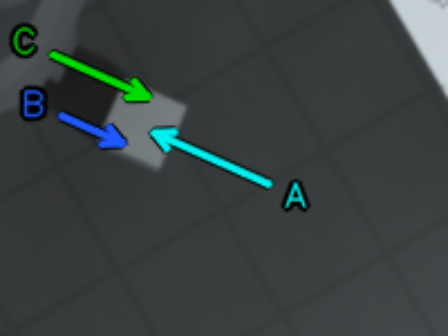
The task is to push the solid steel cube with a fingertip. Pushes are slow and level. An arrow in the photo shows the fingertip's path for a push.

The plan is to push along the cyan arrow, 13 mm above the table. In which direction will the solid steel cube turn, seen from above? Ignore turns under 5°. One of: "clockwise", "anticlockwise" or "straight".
straight
